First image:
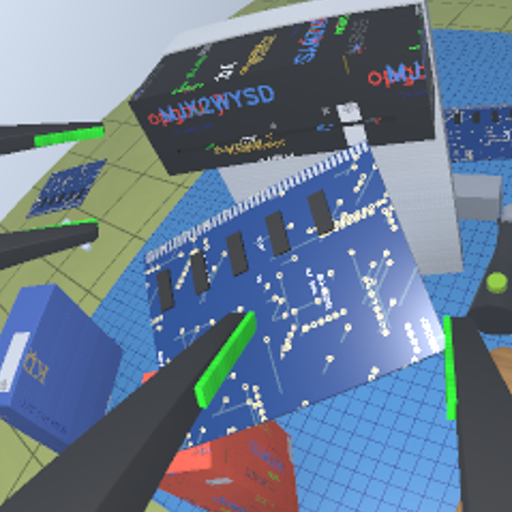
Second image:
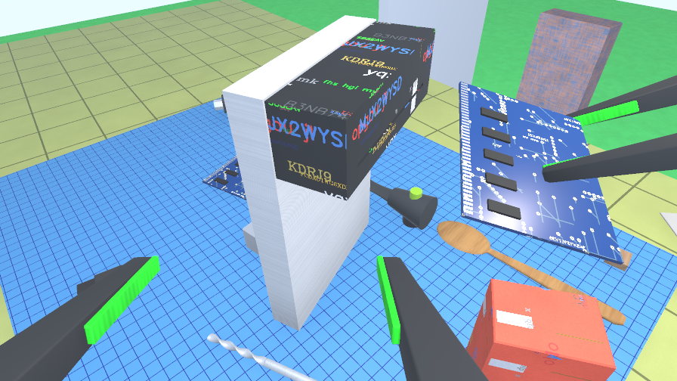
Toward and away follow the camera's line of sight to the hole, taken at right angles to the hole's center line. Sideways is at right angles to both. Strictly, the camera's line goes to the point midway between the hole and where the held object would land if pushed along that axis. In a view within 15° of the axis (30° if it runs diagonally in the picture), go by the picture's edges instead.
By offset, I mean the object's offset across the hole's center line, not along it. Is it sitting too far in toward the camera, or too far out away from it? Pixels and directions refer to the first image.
Too far out away from it
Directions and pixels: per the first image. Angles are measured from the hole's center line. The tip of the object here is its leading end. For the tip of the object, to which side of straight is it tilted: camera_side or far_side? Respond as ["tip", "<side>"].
["tip", "camera_side"]
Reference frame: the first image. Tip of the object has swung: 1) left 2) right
1
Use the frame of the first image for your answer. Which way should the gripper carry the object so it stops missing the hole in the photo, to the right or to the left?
It should carry it to the right.
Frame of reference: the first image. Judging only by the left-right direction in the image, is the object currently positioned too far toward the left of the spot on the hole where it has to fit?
Yes
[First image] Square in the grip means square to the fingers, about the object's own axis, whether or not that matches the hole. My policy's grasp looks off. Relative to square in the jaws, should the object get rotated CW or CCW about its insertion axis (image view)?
CW
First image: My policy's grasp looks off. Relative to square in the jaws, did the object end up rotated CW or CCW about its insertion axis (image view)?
CCW
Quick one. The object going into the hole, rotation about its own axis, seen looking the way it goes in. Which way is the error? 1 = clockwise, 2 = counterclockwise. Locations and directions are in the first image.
2
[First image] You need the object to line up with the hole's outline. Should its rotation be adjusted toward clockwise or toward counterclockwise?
It should be adjusted toward clockwise.
